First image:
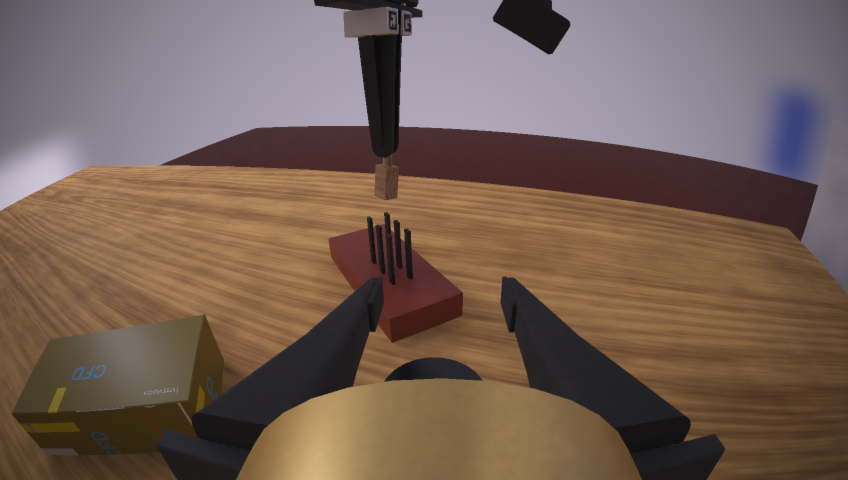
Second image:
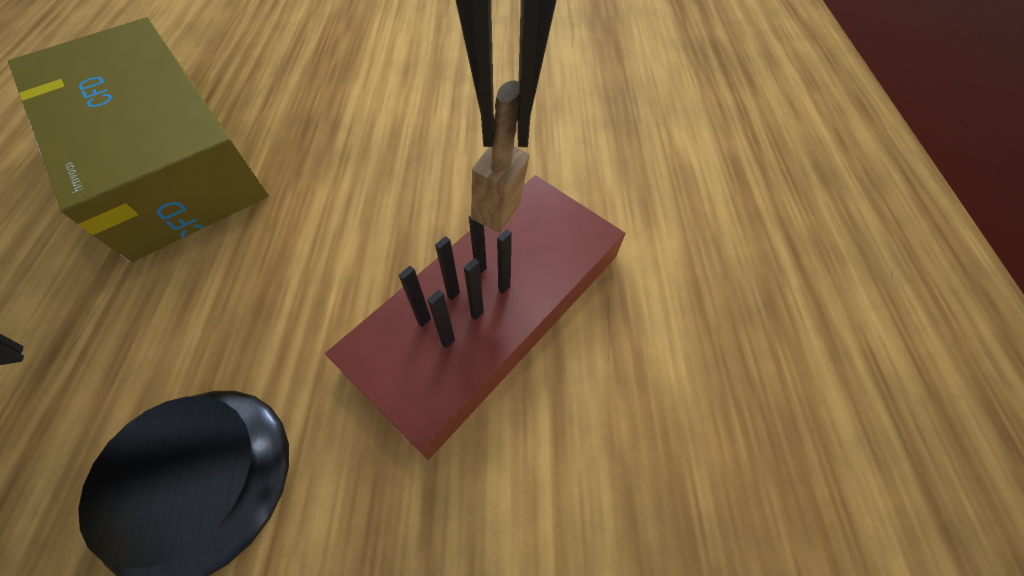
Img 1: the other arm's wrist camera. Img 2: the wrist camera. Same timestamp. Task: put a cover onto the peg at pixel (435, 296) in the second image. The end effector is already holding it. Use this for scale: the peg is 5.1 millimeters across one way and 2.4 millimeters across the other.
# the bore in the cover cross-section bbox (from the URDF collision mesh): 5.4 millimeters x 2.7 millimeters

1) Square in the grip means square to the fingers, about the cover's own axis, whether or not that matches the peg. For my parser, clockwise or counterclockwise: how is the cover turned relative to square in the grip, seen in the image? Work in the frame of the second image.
clockwise
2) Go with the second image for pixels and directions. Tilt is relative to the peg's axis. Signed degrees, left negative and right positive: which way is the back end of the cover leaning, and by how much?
+4°
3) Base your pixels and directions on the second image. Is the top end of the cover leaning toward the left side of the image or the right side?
Right side
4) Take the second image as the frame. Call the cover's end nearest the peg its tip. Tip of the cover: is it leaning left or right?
Left.
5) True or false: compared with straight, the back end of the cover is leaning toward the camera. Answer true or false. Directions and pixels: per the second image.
true
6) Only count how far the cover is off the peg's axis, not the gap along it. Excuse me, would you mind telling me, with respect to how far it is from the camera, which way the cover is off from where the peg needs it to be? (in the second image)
Too far from the camera
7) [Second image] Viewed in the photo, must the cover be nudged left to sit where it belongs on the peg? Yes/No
Yes
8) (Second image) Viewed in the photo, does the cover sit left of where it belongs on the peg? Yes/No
No
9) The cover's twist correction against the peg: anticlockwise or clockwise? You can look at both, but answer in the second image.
The twist correction is clockwise.
